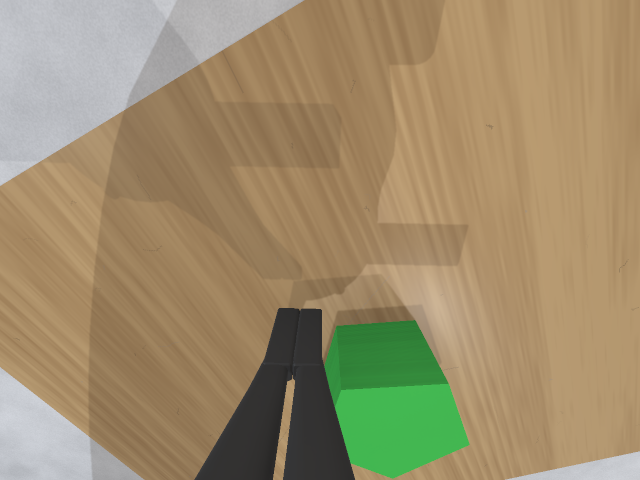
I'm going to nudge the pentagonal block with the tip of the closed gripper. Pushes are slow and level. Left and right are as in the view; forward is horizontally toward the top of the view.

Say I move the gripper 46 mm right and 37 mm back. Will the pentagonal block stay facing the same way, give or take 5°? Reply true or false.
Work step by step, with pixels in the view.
The push goes from (300, 315) to (397, 378).
In the view, it goes mostly right.
The center of mass is at (383, 393). Projected to the push's height, it's at (382, 389).
The push's line passes above the center of mass.
Pushing right, above the center of mass, turns it clockwise.
Answer: false

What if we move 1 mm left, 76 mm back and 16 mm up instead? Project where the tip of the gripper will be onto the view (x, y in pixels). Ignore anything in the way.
(300, 466)

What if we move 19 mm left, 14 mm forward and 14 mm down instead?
(260, 269)

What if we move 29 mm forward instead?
(297, 252)

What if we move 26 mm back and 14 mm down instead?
(304, 338)

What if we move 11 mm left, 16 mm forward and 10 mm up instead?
(266, 296)
